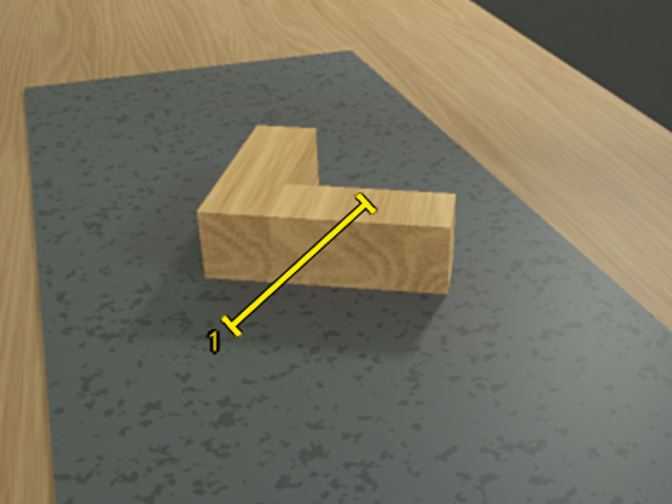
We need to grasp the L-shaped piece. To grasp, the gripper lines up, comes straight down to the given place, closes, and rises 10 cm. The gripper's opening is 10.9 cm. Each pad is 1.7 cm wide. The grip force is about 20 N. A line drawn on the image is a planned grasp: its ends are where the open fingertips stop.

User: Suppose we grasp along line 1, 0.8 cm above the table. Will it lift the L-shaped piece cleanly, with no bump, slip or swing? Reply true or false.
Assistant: true
